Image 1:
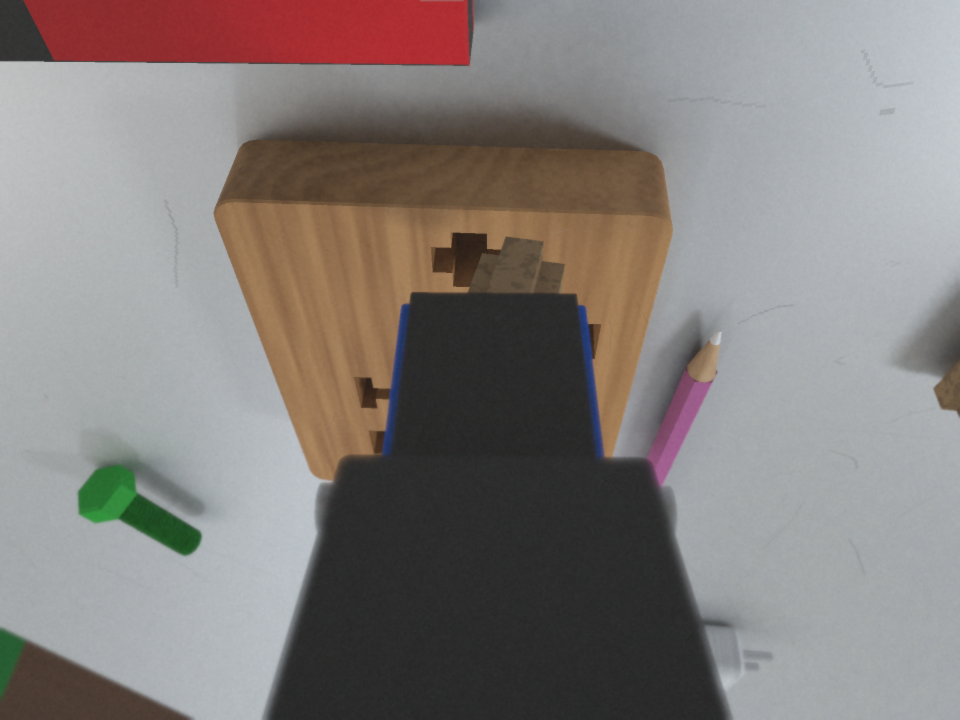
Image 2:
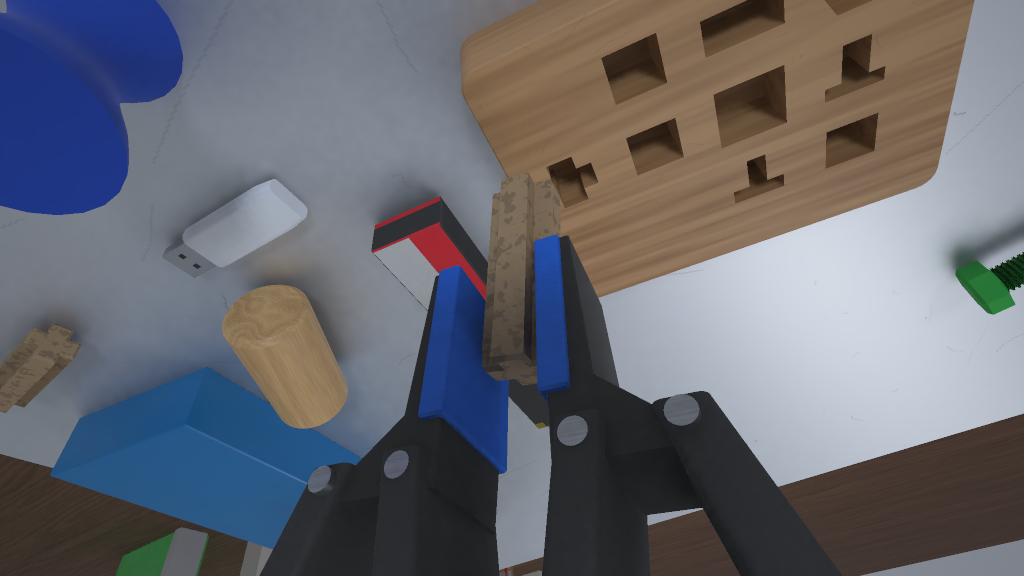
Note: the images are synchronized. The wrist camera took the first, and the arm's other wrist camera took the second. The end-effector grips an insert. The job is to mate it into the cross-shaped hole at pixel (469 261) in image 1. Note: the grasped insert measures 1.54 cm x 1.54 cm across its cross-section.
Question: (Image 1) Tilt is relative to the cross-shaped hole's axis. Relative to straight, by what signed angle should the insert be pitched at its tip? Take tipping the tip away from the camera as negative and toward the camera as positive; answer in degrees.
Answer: +11°
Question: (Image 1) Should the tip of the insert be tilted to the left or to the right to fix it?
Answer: The tip should be tilted to the left.
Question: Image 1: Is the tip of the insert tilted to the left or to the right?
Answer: The tip is tilted to the right.
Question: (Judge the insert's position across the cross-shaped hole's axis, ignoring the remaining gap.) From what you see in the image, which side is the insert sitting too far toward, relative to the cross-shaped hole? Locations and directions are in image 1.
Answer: The right
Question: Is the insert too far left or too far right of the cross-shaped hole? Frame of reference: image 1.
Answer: right
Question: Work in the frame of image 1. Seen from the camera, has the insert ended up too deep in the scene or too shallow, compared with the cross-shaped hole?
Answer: Too shallow
